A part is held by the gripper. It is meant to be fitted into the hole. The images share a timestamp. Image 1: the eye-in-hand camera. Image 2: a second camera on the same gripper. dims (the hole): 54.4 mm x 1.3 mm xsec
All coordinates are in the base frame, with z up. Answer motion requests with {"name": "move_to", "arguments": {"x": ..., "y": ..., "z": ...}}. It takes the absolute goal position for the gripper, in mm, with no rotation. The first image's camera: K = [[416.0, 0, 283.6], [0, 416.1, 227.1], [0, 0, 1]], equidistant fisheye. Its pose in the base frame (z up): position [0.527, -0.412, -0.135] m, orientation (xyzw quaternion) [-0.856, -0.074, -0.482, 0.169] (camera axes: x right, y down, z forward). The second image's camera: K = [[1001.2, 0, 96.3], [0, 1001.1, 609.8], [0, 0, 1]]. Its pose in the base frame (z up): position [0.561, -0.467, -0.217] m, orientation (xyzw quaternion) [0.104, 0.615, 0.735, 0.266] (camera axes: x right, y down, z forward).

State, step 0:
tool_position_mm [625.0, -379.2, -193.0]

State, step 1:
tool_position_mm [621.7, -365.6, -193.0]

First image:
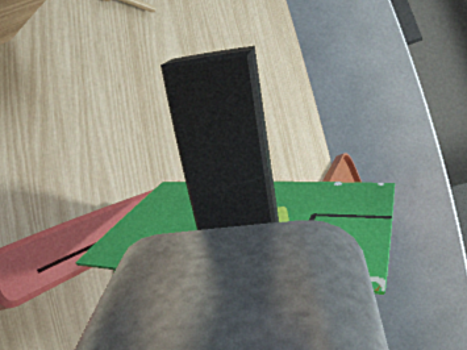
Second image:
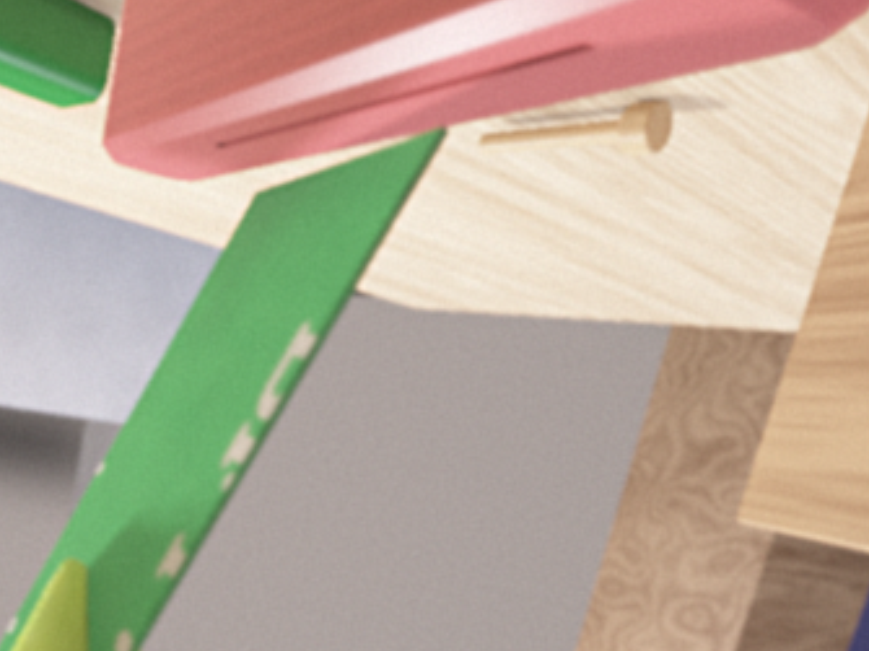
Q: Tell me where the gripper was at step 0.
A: [625.0, -379.2, -193.0]
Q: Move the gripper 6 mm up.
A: {"name": "move_to", "arguments": {"x": 621.7, "y": -365.6, "z": -187.0}}
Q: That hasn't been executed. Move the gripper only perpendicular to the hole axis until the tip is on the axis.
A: {"name": "move_to", "arguments": {"x": 616.6, "y": -374.7, "z": -193.0}}
